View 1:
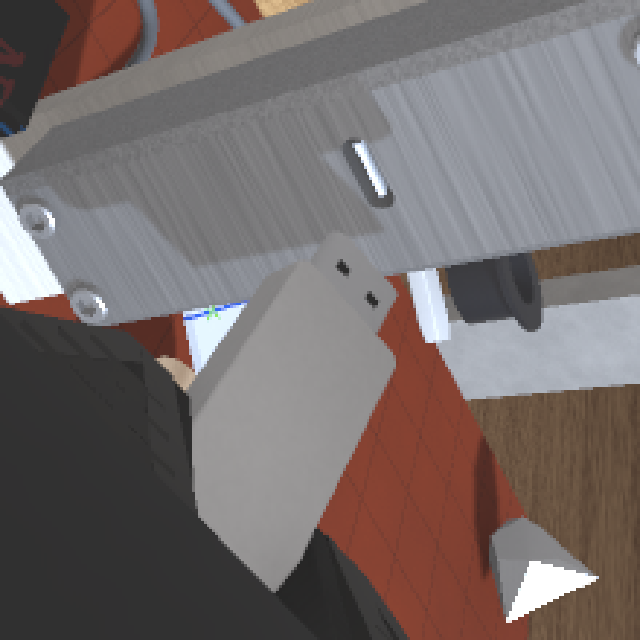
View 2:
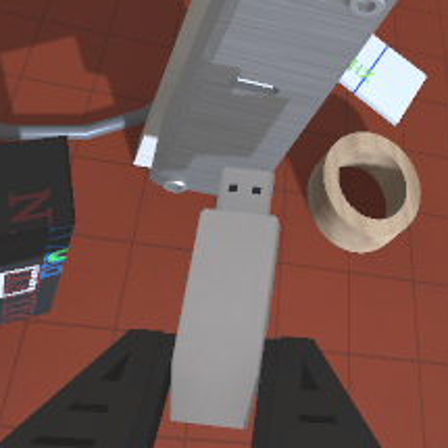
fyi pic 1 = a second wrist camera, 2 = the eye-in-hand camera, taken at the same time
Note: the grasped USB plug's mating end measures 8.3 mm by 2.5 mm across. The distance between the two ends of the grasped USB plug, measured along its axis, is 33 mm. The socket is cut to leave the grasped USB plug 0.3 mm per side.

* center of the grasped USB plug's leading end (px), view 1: (362, 264)
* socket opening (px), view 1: (368, 173)
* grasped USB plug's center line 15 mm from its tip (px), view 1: (291, 383)
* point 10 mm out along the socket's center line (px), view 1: (345, 227)
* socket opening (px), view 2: (255, 86)
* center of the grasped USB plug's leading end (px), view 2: (249, 169)
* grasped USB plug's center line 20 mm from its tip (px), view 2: (226, 313)
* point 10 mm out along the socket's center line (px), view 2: (248, 138)
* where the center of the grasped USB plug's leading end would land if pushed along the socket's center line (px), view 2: (260, 76)
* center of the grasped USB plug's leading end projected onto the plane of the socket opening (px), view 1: (398, 166)
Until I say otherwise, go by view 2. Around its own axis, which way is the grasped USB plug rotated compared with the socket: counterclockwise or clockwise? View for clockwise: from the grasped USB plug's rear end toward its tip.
counterclockwise
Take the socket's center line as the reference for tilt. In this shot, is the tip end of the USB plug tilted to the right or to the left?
It's tilted to the right.
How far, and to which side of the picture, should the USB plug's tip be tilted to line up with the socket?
2° to the left
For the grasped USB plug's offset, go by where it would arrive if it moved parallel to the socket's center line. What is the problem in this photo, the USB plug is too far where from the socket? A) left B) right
B
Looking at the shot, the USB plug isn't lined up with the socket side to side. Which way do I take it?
Left
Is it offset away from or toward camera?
Toward
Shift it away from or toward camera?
Away
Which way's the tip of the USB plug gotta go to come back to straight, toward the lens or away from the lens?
Away
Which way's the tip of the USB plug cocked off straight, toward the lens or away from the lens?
Toward
